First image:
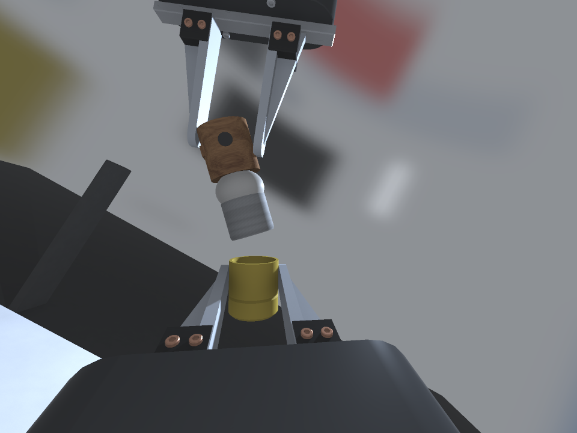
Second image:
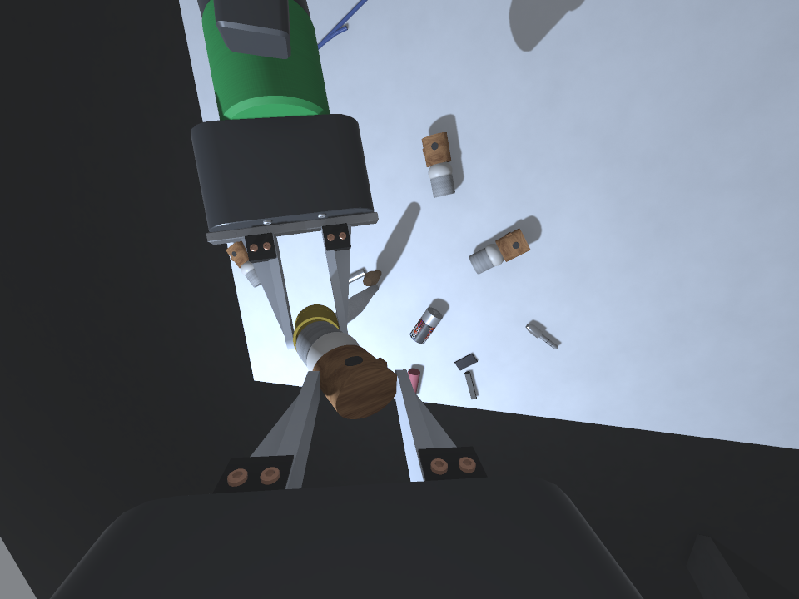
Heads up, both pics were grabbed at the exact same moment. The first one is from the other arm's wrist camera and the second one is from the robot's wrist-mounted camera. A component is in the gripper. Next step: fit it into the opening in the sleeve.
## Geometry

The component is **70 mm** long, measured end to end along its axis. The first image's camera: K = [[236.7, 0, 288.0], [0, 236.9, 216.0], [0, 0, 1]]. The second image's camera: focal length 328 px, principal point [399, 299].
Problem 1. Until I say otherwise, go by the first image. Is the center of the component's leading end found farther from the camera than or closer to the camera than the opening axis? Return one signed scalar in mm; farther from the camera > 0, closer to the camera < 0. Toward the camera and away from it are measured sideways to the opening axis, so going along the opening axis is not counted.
-4.4

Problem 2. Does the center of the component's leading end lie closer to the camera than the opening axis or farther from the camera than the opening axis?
closer

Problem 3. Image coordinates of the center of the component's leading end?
[253, 234]

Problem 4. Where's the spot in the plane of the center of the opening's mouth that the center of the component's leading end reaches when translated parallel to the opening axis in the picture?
[252, 260]

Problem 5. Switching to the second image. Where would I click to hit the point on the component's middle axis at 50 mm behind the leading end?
[350, 375]

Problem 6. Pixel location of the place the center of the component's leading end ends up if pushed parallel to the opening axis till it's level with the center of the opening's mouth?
[317, 333]

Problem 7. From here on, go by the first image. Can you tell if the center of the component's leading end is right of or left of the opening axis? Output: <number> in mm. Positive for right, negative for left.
-0.9

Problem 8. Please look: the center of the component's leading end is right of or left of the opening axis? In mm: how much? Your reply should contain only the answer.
left, 0.9 mm

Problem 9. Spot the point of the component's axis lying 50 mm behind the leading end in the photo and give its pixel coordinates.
[230, 157]

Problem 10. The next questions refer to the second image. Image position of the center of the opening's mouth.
[317, 339]

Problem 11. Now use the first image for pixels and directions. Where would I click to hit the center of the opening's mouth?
[254, 259]

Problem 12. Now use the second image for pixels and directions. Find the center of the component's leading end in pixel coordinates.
[318, 342]

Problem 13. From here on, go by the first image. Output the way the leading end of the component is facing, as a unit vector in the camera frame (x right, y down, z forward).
[0.28, 0.96, 0.00]

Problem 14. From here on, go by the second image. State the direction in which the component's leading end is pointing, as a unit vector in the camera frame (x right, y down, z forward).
[-0.52, -0.22, 0.83]

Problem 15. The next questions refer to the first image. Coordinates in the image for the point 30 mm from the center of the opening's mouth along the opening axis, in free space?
[254, 212]

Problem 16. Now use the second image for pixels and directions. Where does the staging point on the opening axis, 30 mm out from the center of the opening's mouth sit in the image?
[318, 358]

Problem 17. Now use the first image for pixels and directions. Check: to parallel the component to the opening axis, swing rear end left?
no

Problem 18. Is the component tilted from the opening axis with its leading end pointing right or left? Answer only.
right

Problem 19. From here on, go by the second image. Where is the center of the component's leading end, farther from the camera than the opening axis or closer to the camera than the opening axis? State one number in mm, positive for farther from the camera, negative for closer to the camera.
-4.5

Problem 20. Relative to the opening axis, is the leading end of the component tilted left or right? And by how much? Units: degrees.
left, 17°
